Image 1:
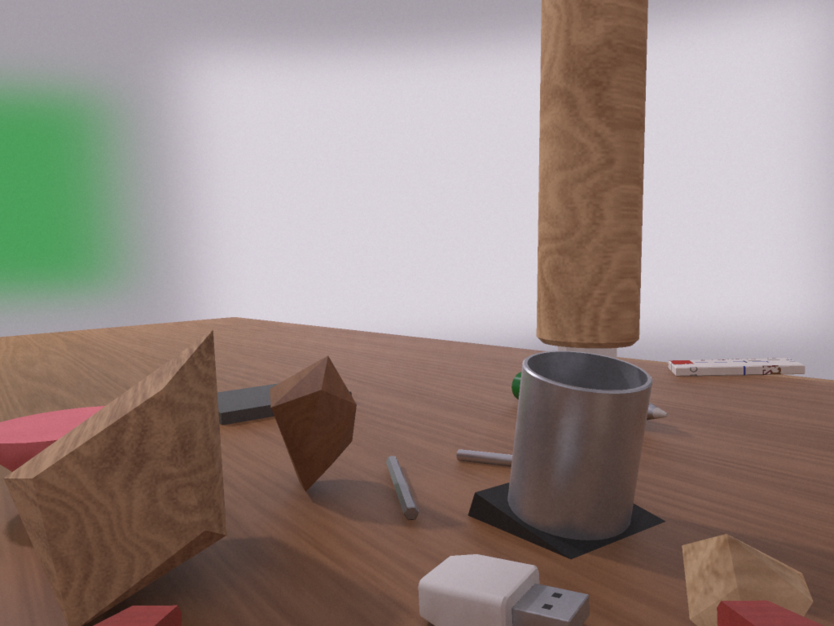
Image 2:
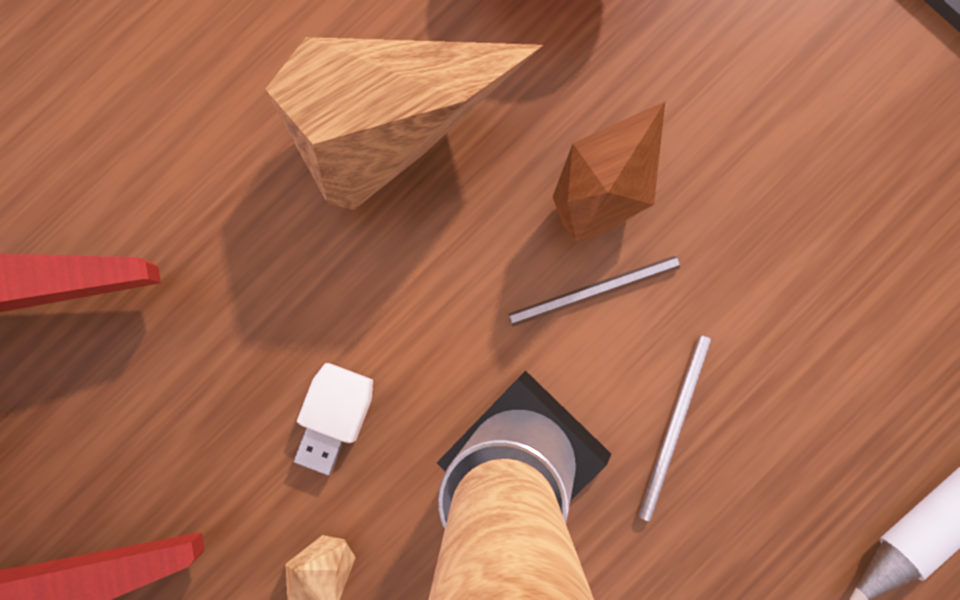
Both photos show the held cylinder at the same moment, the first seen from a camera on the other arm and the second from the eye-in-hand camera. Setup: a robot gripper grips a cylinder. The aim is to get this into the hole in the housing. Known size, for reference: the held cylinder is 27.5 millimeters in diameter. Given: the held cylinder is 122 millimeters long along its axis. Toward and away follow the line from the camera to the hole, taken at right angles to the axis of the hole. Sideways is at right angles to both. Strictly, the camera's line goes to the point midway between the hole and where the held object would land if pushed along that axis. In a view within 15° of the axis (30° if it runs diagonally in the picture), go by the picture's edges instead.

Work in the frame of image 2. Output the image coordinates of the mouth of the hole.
(501, 505)

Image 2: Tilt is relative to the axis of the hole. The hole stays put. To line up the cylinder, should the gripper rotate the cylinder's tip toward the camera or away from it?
Rotate the tip 9° toward the camera.

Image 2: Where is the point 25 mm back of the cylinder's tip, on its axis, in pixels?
(505, 536)

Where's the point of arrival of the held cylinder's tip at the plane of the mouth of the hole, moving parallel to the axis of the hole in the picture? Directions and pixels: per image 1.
(583, 367)

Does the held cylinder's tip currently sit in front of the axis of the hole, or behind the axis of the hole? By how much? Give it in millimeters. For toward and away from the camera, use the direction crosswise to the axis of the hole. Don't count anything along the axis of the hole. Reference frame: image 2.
in front, 1.3 mm

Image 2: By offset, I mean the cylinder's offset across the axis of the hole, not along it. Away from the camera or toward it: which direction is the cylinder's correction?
Away from the camera.

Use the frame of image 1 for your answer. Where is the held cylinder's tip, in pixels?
(586, 342)

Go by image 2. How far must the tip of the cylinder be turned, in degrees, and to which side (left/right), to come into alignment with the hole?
6 degrees, right

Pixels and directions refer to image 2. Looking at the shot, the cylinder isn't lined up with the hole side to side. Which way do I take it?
Left

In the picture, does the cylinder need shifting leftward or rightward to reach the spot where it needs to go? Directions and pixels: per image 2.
It needs shifting leftward.

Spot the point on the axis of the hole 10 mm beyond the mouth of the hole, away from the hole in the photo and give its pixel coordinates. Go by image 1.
(591, 334)

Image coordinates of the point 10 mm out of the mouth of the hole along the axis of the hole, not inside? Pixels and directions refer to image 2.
(496, 518)

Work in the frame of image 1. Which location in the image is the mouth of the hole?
(586, 369)

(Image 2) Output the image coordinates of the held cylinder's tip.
(504, 511)

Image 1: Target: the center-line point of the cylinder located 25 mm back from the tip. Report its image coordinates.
(588, 251)

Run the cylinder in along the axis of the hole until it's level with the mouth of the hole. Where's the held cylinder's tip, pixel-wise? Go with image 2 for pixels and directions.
(507, 503)

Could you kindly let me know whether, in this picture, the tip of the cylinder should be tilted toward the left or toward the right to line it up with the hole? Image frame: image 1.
The tip should be tilted toward the left.

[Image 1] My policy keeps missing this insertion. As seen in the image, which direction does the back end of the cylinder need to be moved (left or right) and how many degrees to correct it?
Right, 6 degrees
